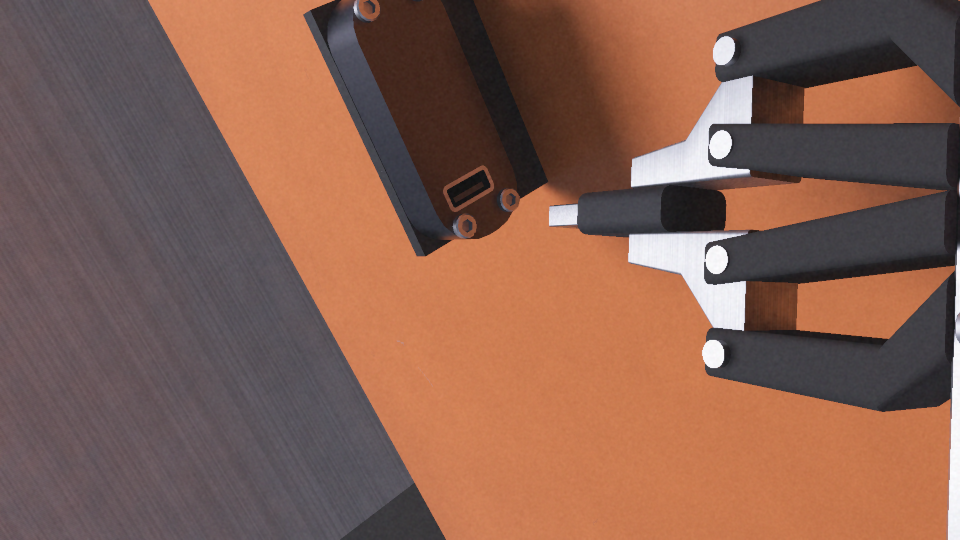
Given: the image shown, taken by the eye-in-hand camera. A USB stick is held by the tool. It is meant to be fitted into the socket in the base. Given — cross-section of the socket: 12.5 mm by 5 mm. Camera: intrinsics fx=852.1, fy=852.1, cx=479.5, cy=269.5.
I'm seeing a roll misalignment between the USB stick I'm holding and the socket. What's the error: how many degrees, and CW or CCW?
30° CW
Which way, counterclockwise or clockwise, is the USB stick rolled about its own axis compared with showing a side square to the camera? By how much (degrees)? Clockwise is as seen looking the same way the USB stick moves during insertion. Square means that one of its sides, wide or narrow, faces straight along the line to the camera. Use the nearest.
6° clockwise
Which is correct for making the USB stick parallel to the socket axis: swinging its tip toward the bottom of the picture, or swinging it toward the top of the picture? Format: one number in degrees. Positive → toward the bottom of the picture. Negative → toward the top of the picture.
0
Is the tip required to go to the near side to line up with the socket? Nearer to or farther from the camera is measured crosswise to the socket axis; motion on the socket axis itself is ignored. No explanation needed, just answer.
yes
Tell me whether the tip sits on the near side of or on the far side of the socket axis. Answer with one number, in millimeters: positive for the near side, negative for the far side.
-1
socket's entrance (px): (469, 188)
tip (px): (570, 217)
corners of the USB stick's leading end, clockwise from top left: (548, 205), (592, 209), (591, 230), (547, 226)
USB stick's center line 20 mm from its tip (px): (634, 214)
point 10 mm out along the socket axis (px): (490, 185)
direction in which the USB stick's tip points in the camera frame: [-0.54, -0.01, 0.84]
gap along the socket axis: 38 mm
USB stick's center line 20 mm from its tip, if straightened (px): (634, 214)
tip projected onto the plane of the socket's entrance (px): (475, 223)
